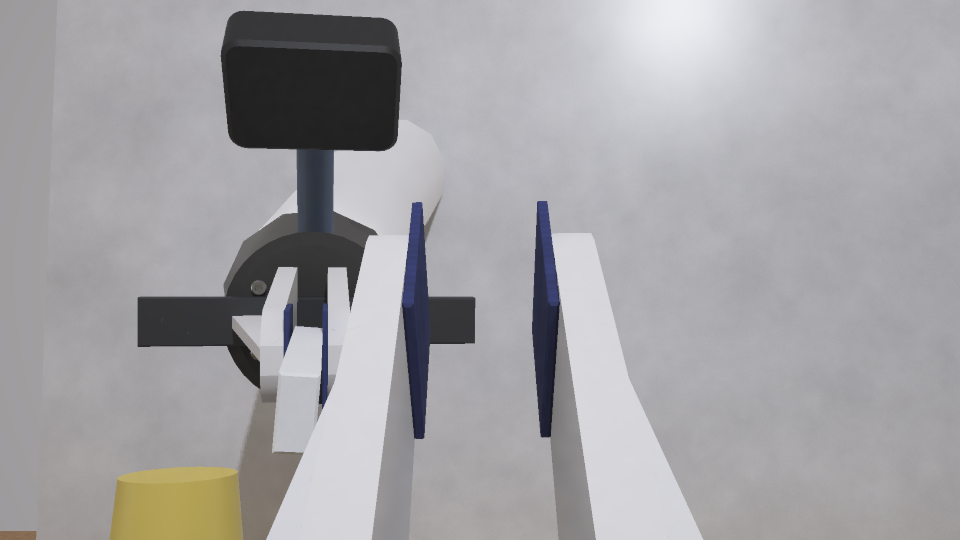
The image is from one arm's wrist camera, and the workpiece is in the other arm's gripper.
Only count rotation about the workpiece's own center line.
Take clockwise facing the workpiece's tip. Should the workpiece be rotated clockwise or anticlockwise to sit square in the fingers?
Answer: anticlockwise
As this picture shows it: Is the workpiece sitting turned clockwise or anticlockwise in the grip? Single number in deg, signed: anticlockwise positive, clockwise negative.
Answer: -5
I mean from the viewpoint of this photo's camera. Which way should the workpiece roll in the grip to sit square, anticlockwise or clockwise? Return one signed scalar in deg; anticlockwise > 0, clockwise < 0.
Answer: 5
